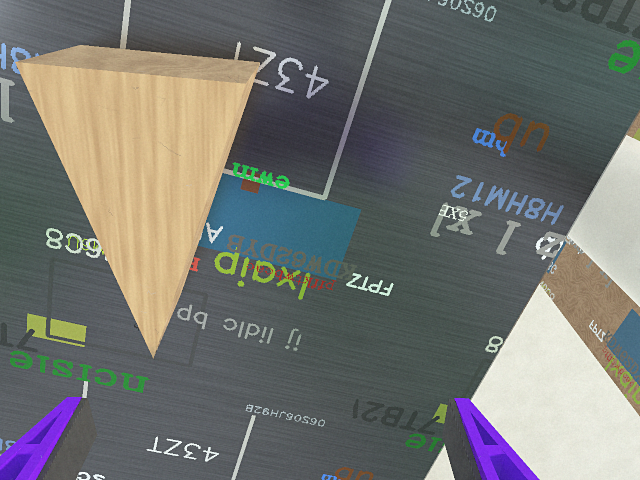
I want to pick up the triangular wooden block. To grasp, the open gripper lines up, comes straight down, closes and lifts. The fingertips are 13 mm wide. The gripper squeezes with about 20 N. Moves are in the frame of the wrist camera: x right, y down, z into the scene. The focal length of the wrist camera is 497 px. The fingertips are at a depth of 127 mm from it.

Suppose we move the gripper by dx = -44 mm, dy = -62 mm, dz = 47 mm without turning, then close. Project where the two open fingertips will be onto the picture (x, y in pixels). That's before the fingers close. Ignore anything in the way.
(28, 190) and (286, 193)

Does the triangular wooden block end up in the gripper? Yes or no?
Yes

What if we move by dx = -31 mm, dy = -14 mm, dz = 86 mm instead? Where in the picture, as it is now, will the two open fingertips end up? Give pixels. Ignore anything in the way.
(112, 312) and (322, 313)

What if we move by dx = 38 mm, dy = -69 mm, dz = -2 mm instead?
(239, 144) and (594, 148)

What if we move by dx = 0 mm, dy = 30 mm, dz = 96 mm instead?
(191, 408) and (392, 408)

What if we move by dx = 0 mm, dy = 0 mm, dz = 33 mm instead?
(139, 379) and (419, 380)
